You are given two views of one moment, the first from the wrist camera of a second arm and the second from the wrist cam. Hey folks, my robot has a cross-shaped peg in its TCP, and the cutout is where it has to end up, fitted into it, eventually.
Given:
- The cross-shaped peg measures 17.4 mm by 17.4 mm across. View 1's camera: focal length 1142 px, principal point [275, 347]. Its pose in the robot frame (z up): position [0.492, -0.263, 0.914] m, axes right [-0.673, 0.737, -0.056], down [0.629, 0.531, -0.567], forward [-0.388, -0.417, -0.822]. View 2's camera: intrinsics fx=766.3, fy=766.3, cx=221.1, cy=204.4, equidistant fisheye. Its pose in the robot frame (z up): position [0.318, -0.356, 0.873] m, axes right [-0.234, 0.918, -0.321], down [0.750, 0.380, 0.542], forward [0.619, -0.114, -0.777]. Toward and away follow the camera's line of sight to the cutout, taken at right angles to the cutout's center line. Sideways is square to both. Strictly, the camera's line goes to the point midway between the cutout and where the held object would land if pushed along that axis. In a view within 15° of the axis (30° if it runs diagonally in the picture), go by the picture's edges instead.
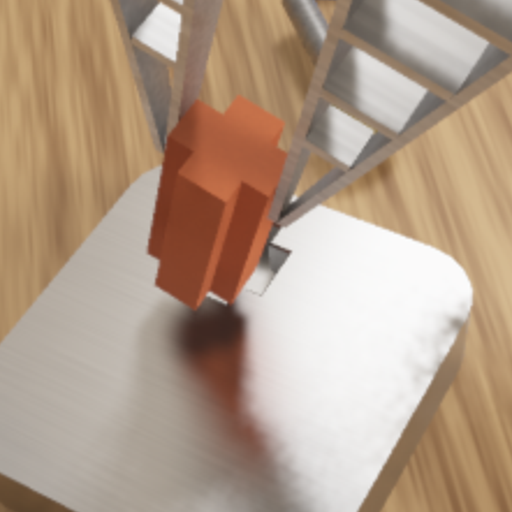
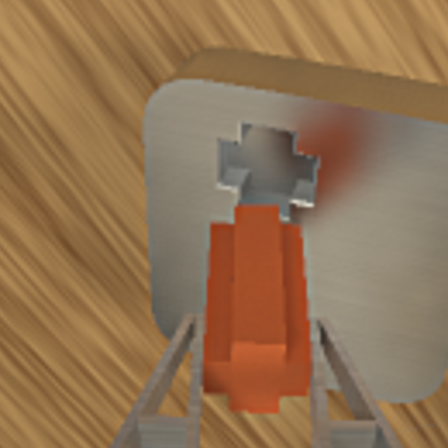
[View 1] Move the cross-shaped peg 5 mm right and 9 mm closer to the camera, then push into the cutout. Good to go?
No. That move goes the wrong way. Tilt the cross-shaped peg's tail end 12° left and 12° farther from the camera, pivoting on its tip. Shift the cross-shaped peg 5 mm right and 9 mm farther from the camera. Then slide it straight in.
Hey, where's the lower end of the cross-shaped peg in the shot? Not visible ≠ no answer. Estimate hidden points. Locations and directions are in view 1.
[201, 261]
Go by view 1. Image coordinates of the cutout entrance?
[228, 253]
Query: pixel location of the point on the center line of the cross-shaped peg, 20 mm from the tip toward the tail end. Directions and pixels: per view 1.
[217, 202]
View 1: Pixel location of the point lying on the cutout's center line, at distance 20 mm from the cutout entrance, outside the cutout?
[218, 179]
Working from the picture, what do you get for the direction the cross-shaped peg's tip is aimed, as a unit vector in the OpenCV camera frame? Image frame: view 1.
[-0.19, 0.41, 0.89]
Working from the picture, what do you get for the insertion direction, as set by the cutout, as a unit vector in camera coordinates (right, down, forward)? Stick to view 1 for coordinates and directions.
[0.06, 0.57, 0.82]
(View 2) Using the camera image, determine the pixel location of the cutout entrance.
[265, 172]
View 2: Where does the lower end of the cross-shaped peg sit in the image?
[255, 240]
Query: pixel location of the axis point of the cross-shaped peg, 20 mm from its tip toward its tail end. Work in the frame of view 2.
[256, 312]
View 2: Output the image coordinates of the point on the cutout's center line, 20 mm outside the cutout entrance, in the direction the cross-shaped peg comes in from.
[233, 230]
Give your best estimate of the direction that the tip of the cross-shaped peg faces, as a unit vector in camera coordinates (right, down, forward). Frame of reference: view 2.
[0.03, -0.60, 0.80]
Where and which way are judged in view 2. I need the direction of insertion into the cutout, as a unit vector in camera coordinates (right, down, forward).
[0.32, -0.54, 0.78]
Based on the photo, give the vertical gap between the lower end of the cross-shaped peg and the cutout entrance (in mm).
9
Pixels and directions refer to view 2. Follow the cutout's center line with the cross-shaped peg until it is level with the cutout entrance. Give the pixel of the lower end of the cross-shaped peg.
[268, 214]
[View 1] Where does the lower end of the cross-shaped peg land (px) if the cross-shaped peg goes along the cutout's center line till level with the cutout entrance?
[206, 293]
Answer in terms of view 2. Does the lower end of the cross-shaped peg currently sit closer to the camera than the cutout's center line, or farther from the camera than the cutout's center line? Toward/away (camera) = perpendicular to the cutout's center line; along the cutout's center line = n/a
Farther
